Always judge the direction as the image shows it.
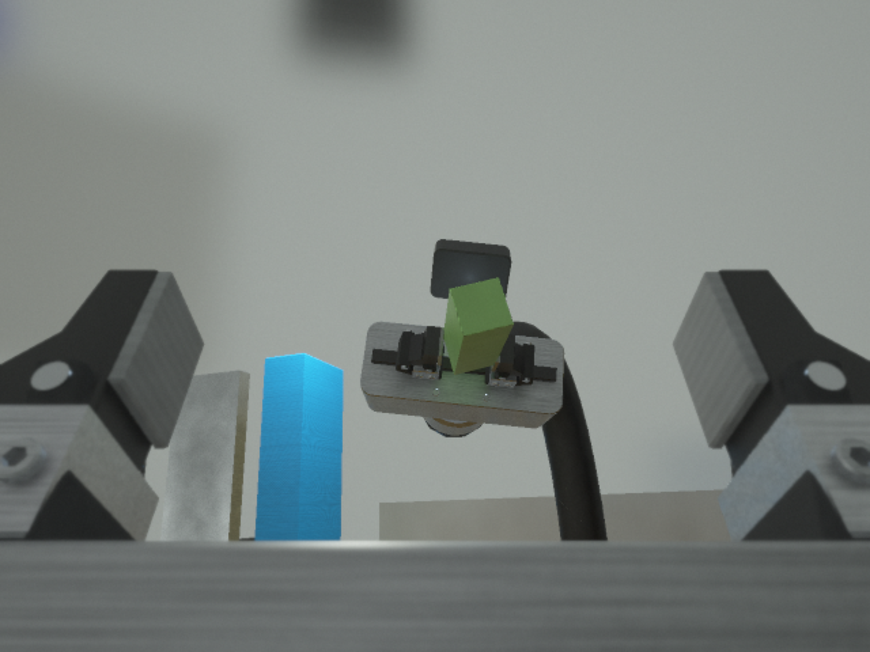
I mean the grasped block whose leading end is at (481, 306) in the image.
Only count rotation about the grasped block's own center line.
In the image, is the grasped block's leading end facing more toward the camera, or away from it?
Toward

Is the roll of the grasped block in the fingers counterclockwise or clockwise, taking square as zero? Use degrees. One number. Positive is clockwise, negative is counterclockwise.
-21
